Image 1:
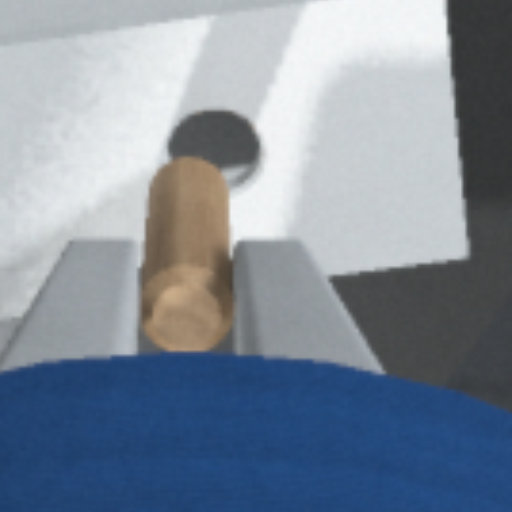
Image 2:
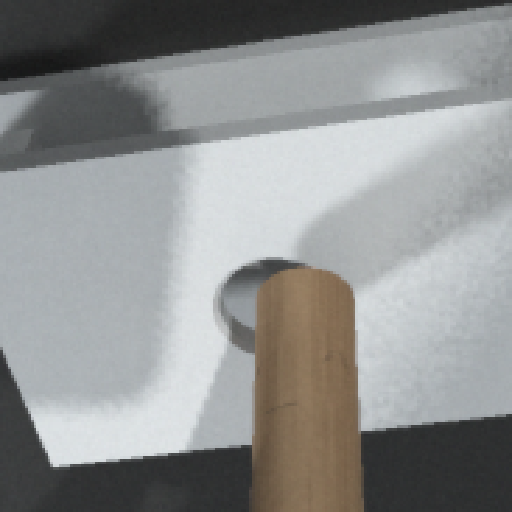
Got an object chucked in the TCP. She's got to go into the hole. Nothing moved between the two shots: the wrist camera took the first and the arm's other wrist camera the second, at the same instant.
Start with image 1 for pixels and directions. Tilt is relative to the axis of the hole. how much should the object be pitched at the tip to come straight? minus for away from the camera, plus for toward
+11°
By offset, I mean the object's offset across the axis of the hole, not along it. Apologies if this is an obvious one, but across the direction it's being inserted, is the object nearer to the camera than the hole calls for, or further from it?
further
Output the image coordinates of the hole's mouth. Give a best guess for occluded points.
(213, 155)
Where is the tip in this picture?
(188, 191)
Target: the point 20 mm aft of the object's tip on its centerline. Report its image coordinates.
(187, 266)
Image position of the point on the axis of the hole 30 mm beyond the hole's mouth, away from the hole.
(219, 328)
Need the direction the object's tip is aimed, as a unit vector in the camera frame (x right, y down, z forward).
[0.01, -0.27, 0.96]
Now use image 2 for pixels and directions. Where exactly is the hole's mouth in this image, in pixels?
(275, 309)
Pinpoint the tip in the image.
(305, 290)
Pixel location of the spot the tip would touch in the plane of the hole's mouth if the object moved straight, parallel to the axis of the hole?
(305, 278)
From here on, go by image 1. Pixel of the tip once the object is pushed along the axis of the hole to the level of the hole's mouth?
(188, 182)
